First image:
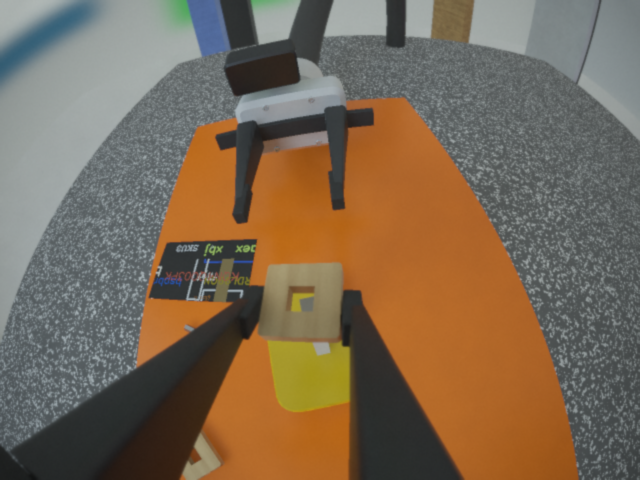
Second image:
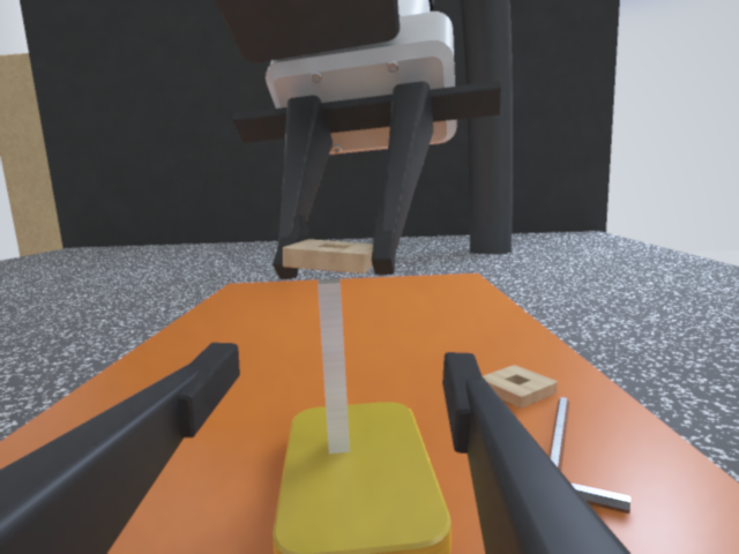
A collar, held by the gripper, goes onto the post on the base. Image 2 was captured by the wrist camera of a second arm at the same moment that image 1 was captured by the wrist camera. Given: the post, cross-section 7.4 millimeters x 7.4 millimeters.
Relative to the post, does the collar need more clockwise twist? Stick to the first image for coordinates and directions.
No.
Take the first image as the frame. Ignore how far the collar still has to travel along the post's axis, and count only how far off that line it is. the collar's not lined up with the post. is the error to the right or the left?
to the left
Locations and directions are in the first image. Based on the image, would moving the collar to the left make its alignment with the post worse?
Yes
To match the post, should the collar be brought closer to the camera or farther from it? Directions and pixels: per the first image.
Farther
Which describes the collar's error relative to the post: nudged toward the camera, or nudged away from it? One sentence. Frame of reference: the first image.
It's nudged toward the camera.
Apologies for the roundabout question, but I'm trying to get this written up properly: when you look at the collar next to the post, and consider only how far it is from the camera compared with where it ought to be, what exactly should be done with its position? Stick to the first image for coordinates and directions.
Move it farther from the camera
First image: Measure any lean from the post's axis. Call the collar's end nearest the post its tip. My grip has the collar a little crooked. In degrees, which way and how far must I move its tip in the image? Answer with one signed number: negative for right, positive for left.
5°
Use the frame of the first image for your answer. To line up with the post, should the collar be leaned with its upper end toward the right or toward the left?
Its upper end should be leaned toward the right.
